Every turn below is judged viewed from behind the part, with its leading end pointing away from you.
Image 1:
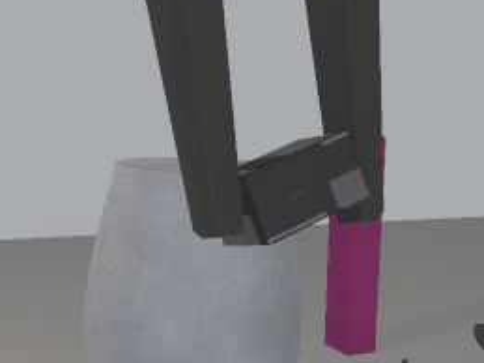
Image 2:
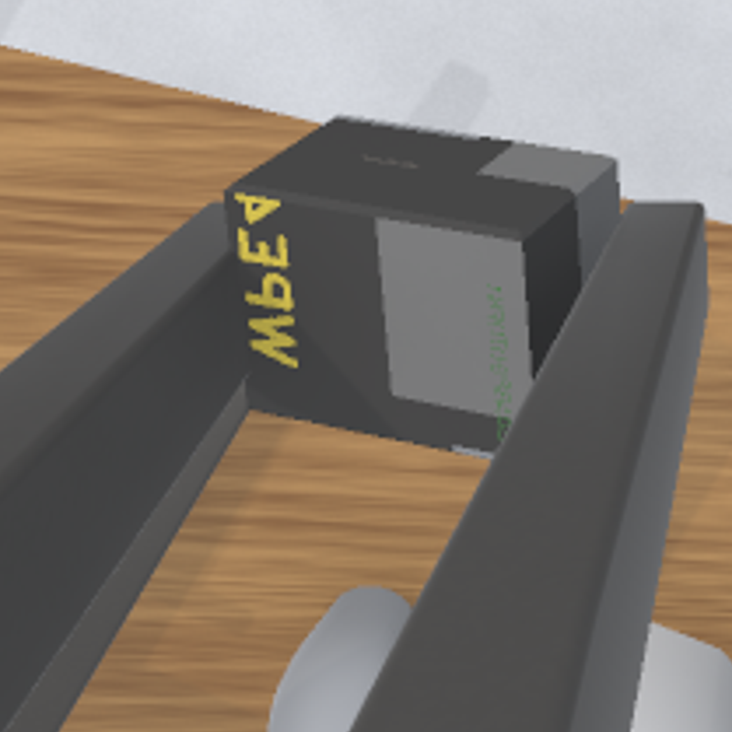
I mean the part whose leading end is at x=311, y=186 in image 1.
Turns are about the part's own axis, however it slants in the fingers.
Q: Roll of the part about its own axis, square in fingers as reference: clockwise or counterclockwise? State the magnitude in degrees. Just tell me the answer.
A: 17 degrees clockwise
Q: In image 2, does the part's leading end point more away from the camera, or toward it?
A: Away
